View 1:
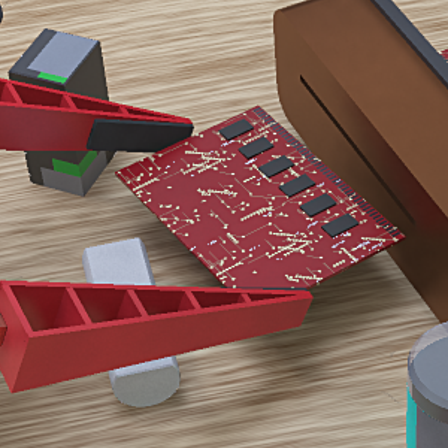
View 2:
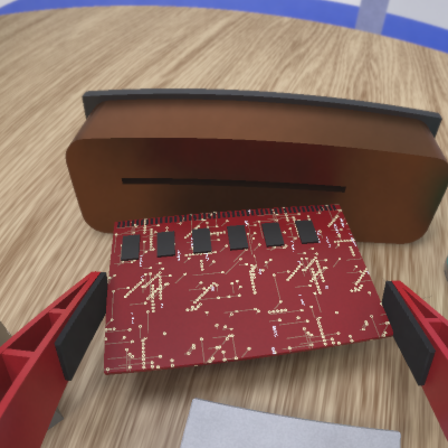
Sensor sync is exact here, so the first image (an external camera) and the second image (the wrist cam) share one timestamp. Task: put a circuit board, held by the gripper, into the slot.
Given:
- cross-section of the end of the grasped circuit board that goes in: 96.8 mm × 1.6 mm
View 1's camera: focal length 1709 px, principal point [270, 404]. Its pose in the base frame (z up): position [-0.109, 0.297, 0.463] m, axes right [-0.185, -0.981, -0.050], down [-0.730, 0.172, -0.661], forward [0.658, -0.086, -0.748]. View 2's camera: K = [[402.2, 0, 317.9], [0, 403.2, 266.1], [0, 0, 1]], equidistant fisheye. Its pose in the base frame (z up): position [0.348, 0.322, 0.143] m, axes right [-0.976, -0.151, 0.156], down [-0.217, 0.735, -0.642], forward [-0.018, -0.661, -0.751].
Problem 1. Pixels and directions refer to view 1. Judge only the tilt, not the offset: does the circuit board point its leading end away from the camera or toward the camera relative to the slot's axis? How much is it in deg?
away, 7.3 deg

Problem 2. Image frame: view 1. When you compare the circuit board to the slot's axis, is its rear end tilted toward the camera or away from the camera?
toward

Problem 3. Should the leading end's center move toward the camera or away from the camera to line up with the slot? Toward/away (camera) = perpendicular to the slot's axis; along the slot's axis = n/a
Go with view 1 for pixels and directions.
toward

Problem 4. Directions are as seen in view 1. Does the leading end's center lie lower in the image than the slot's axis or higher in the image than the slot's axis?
lower
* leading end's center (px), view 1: [329, 169]
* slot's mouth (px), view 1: [355, 147]
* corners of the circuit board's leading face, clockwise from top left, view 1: [262, 108], [401, 232], [401, 235], [262, 111]
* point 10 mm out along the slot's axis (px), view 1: [332, 155]
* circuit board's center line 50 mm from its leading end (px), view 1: [221, 222]
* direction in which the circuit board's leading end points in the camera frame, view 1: [0.82, -0.45, 0.35]
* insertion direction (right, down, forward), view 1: [0.91, -0.34, 0.24]
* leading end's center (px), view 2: [229, 212]
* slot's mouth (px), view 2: [232, 183]
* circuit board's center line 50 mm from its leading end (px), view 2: [245, 311]
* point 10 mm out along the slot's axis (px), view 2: [230, 198]
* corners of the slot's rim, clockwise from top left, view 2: [123, 177], [344, 186], [342, 192], [124, 184]
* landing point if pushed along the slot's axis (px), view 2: [230, 195]
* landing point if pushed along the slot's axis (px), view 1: [354, 160]
